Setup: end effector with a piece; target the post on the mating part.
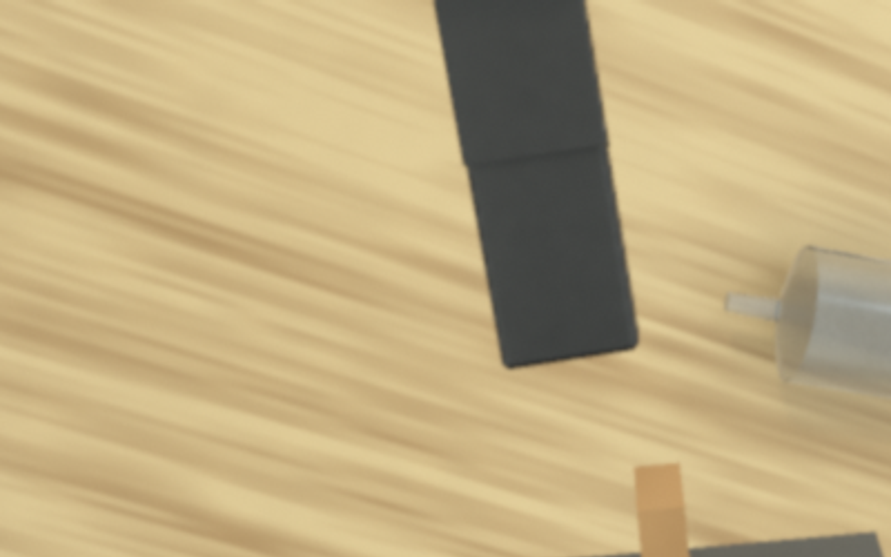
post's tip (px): (658, 486)
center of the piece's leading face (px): (574, 352)
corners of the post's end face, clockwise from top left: (633, 466), (679, 462), (684, 506), (636, 511)
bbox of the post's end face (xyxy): [633, 462, 684, 511]
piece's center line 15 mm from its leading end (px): (528, 83)
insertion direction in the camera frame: [0.05, 0.87, 0.49]
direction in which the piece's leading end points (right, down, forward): [0.15, 0.96, 0.24]
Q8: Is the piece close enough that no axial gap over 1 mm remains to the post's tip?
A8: no
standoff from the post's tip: 8.9 mm
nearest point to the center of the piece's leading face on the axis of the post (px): (645, 345)
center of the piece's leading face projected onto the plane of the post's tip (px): (589, 493)
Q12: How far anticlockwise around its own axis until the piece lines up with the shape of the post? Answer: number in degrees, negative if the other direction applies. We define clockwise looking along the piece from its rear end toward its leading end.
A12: 0
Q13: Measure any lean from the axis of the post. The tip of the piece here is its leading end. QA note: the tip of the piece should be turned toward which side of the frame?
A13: Left
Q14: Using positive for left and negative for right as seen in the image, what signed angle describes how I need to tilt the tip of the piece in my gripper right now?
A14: 4°
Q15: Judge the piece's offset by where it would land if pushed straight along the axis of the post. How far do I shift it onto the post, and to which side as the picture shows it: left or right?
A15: 4.1 mm to the right
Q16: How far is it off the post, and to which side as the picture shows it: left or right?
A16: 4.1 mm to the left
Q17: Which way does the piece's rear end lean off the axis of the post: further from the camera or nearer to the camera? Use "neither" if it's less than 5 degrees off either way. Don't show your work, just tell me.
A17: further
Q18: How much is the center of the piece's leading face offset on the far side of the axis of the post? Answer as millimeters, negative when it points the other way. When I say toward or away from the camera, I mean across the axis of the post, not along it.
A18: -0.1
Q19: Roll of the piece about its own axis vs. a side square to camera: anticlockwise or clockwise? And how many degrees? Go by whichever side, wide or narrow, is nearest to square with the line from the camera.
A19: clockwise, 3 degrees
